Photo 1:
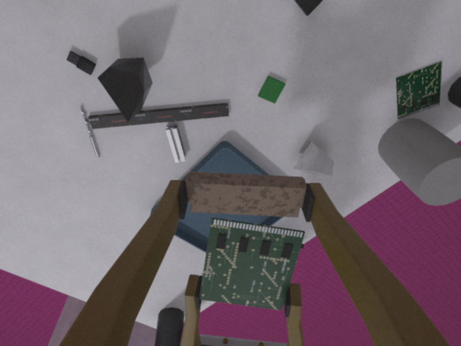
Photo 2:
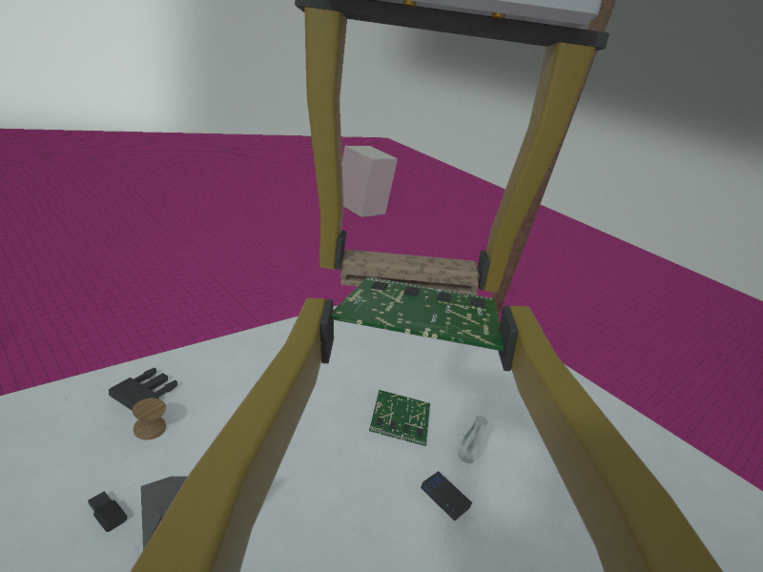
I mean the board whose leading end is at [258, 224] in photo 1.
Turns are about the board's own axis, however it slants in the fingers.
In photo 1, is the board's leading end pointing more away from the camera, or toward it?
Toward
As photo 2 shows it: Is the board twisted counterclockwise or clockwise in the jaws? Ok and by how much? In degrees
6° clockwise
